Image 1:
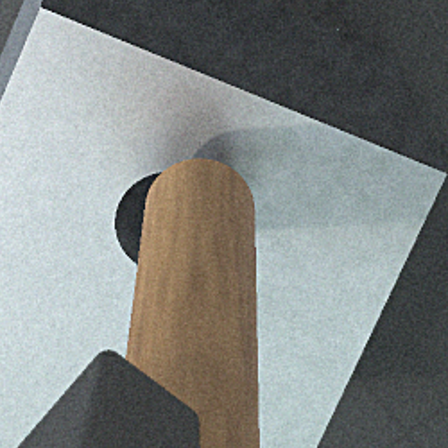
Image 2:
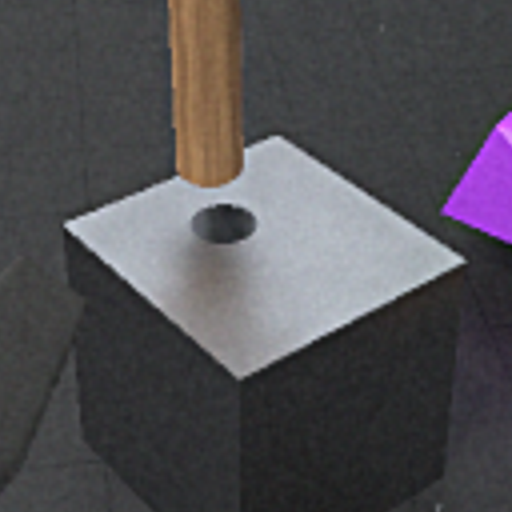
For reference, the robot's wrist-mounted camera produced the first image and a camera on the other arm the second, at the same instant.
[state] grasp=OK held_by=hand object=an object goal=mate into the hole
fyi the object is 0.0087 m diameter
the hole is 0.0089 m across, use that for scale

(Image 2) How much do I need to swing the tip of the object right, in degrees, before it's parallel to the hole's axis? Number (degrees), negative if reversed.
-1
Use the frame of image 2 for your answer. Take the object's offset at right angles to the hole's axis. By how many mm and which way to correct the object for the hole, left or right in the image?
1.6 mm right
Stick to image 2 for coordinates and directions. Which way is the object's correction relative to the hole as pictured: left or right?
Right
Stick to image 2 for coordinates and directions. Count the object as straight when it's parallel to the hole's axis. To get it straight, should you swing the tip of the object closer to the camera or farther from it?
closer
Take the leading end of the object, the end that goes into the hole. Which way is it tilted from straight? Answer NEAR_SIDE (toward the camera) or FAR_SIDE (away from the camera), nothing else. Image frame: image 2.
FAR_SIDE
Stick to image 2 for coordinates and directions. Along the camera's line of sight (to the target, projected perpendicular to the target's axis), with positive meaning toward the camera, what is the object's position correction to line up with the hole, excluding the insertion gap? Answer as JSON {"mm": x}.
{"mm": 3.8}
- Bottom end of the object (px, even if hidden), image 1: (200,206)
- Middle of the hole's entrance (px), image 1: (168,223)
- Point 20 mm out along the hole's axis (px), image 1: (171,317)
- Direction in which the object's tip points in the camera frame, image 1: [0.04, -0.23, 0.97]
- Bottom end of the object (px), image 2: (210,172)
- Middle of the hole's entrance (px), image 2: (223,223)
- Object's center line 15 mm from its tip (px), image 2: (207,75)
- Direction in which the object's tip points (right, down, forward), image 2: [0.00, 0.82, 0.58]
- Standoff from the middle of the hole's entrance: 5.6 mm
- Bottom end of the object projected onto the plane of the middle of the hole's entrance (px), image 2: (211,207)
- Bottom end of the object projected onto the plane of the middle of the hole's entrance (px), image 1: (198,184)
